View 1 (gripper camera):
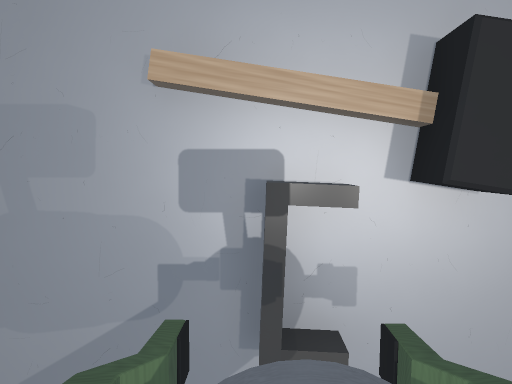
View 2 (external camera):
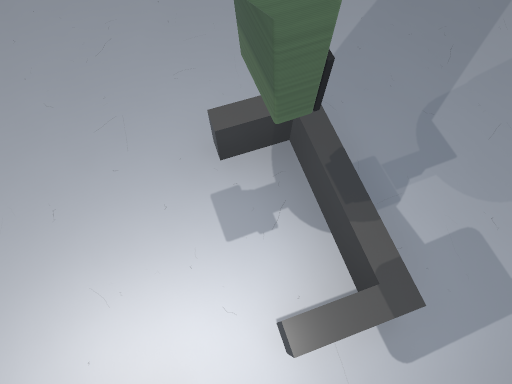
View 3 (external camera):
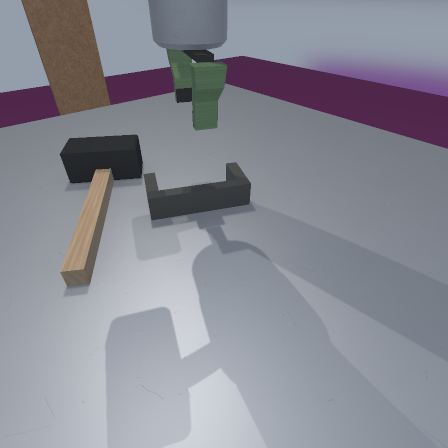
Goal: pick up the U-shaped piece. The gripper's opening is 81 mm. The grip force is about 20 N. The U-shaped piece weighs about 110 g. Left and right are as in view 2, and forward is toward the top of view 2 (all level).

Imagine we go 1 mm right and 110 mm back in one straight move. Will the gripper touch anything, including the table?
No
